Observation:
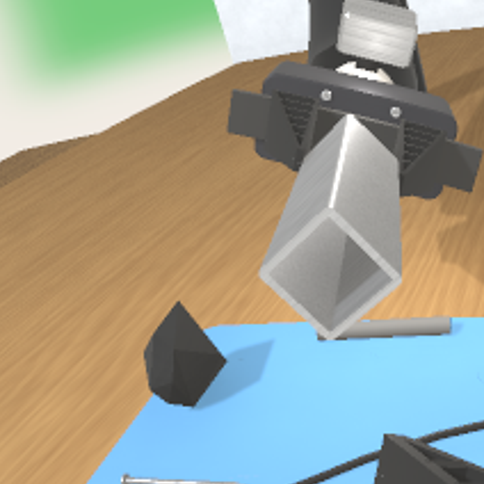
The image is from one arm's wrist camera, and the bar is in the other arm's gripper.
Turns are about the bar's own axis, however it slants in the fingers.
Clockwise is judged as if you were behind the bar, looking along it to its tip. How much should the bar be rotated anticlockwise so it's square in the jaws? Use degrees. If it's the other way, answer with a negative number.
-31.7

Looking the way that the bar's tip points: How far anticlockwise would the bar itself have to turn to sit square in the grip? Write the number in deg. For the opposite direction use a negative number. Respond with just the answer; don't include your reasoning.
-31.7

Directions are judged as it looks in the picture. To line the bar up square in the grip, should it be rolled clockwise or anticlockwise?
Anticlockwise
